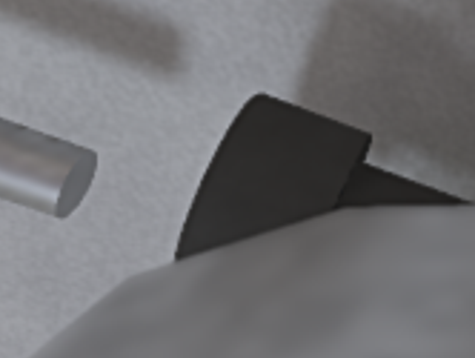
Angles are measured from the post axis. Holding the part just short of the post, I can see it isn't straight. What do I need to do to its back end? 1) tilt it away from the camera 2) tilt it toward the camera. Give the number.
2
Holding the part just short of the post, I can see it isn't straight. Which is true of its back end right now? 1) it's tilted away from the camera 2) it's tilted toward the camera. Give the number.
1
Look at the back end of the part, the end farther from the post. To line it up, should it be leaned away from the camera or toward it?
Toward it
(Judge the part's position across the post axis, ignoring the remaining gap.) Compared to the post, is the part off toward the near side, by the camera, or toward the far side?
Toward the near side, 3.3 mm.
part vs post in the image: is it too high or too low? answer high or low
high
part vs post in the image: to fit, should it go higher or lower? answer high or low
low
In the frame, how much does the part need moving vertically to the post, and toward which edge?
3.7 mm, toward the bottom edge
